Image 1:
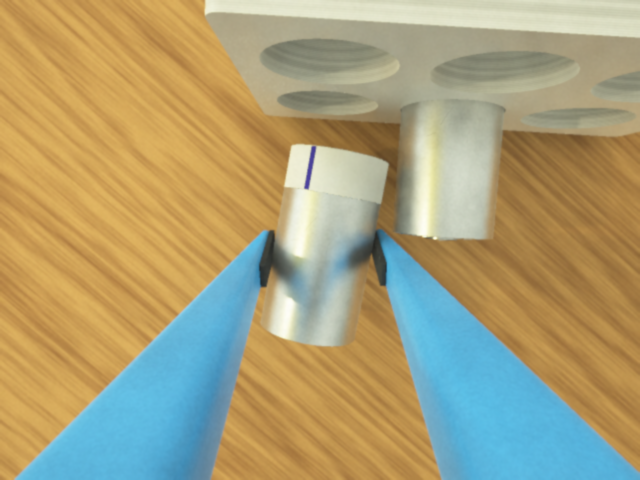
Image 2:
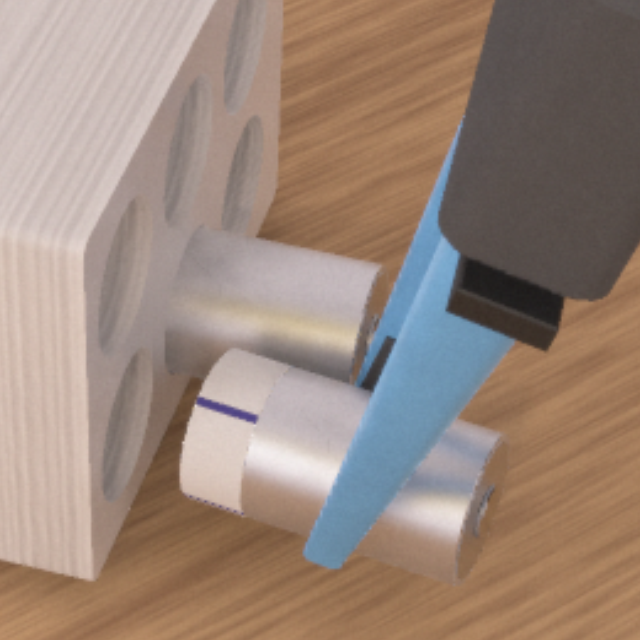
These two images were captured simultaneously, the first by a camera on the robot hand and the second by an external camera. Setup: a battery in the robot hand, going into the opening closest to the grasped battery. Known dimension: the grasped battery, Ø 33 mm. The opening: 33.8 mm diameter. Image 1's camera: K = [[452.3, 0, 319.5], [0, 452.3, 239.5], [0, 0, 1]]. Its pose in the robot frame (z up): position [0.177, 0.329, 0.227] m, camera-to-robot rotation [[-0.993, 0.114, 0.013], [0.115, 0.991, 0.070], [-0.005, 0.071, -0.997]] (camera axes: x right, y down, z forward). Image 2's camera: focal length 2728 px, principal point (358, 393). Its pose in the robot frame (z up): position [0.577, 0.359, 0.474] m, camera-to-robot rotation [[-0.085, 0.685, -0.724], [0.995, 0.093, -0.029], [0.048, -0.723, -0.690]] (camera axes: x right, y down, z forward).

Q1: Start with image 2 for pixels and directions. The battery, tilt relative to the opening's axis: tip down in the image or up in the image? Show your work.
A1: Tip at (211, 422)
50 mm back along its center line: (433, 494)
If it were straight, that would be at (442, 473)
The difference has a component of 22.1 px down in the image
At about 4.83 px/mm, that's 22.1 / 4.83 = 4.6 mm
Its rear end leans asin(4.6 / 50) = 5° that way, so its tip points up in the image
Answer: Up
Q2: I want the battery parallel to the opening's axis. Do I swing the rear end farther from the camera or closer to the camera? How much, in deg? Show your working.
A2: If it were straight, the battery would be seen about 78° from end-on
It's seen about 74° from end-on
Its rear end leans 78 - 74 = 4° closer to the camera, so its tip points farther from the camera
Answer: Farther, 4°
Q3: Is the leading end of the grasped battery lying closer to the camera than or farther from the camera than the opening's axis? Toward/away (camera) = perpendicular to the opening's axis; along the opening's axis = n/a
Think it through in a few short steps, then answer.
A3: Image 2: tip at (211, 422), opening at (127, 424)
Image 1: tip at (340, 154), opening at (327, 104)
Let g be the gap along the axis, d the offset away from image 2's camera, and s the offset downward in image 2
s ≈ -4.3 mm
In image 2 it looks 16.9 mm out along the axis: 0.97 g + 0.23 d = 16.9
In image 1 it looks 5.3 mm across the axis (right is positive): 0.7 d - 0.71 s = 5.3
Solving: g = 16.7 mm, d = 3.2 mm
Answer: Farther
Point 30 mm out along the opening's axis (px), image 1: (321, 193)
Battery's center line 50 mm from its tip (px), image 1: (313, 299)
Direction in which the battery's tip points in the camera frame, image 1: [0.18, -0.98, -0.08]
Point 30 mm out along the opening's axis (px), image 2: (265, 455)
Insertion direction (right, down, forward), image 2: [-0.96, -0.21, 0.16]
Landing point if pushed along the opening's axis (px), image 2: (135, 405)
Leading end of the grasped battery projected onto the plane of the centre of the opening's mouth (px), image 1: (343, 104)
